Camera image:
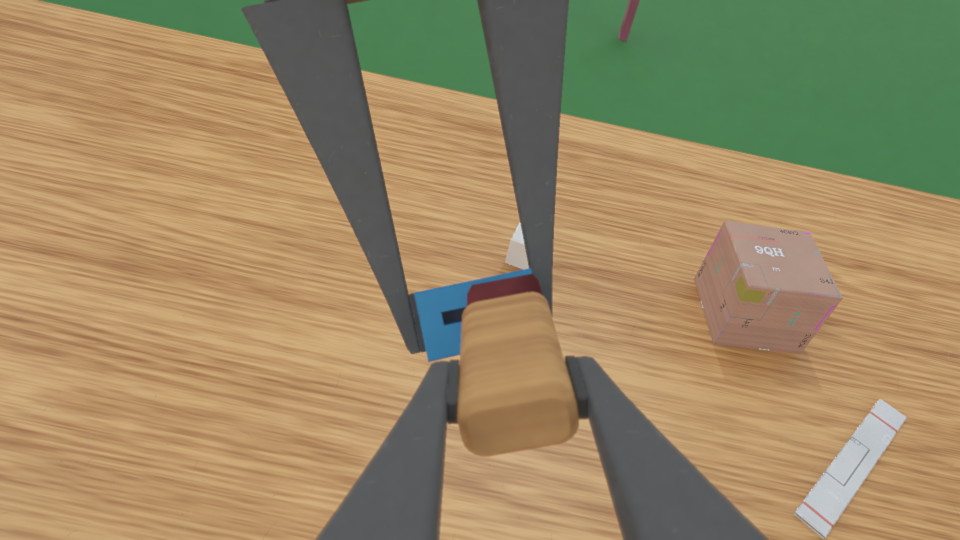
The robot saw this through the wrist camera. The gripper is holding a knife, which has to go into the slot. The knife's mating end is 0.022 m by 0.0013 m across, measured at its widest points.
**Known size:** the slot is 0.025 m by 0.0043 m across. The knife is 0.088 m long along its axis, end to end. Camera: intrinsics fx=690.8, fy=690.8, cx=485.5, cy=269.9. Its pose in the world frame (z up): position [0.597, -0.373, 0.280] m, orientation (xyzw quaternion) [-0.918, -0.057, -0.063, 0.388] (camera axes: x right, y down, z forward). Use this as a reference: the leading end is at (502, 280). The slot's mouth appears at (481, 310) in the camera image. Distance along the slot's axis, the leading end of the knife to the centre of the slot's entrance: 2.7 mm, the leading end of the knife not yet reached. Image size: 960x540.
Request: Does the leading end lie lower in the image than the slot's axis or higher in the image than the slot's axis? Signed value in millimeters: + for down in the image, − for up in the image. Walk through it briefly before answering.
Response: Leading end at (502, 280), slot at (481, 310)
Gap along the axis ≈ 2.7 mm
Pushed straight in, it lands at (501, 280)
Its miss has a component of 30.2 px up in the image
Scale that way ≈ 3.15 px/mm
Offset = 30.2 / 3.15 = 9.6 mm
Final answer: -9.6
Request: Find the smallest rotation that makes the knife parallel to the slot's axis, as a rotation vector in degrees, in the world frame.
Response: [-21, 0, 0]
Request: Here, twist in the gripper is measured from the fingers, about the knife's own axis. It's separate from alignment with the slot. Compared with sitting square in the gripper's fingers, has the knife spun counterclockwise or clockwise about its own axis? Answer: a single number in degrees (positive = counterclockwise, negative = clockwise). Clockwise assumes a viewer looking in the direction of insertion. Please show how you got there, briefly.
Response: Across its leading end, its midline runs from (472, 285) to (531, 274)
Square in the fingers, that would run from (472, 281) to (532, 279)
So it's rolled about 9° counterclockwise
Final answer: 9
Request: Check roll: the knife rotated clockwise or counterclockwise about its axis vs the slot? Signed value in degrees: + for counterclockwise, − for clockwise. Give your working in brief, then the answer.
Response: Across its leading end, its midline runs from (472, 285) to (531, 274)
Matched to the slot, that would run from (472, 285) to (531, 274)
So it's rolled about 0°
Final answer: 0
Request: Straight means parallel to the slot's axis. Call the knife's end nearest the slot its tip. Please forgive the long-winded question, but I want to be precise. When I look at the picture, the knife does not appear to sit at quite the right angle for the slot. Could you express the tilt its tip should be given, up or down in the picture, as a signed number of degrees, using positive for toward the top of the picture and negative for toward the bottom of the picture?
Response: -21°
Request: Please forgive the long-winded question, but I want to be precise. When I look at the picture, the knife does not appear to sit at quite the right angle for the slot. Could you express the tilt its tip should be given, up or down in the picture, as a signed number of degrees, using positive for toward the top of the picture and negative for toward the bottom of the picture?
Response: -21°
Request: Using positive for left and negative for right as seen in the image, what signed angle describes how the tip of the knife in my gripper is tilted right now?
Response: -3°
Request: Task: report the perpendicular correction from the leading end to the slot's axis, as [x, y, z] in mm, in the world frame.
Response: [-4.9, -7.7, -7.1]
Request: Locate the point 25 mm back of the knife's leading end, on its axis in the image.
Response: (505, 309)
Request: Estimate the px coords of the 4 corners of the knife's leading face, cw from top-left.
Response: (472, 284), (531, 273), (531, 275), (472, 286)
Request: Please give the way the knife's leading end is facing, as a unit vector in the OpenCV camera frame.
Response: [-0.02, -0.31, 0.95]
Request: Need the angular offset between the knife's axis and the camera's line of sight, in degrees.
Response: 19
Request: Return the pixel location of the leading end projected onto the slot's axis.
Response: (481, 310)
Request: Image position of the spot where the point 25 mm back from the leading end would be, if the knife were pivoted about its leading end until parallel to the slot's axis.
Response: (511, 277)
